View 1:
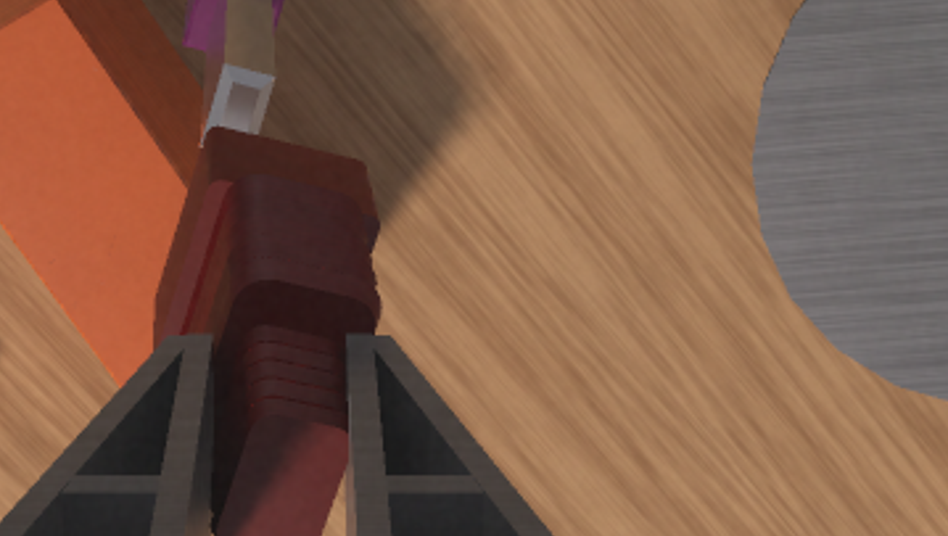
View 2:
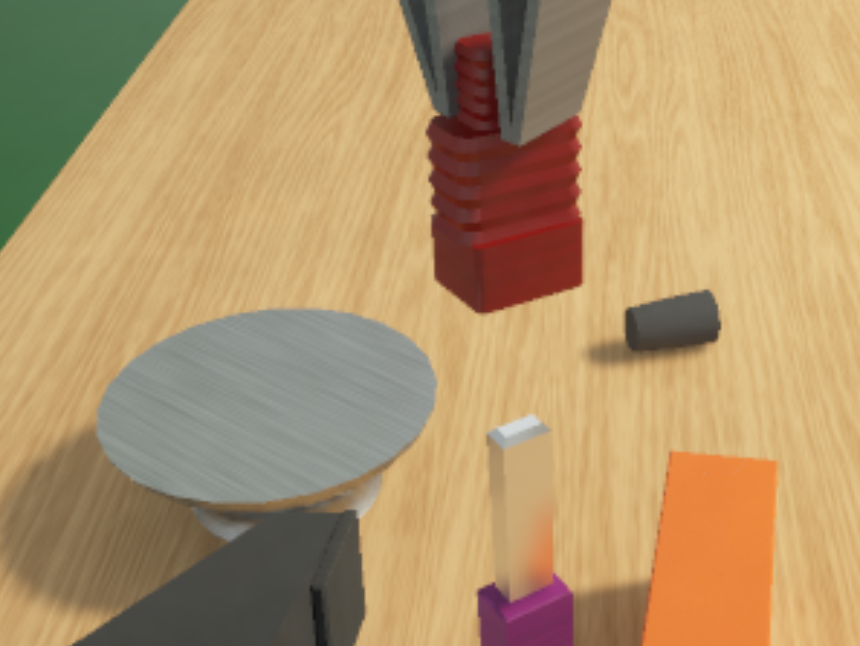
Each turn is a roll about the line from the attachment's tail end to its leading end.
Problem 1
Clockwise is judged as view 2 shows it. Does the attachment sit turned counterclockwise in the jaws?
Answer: No

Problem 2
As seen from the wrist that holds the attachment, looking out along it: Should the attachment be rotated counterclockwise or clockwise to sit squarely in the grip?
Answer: Counterclockwise

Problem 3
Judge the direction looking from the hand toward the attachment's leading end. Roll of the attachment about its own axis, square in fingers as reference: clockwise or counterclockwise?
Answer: Clockwise
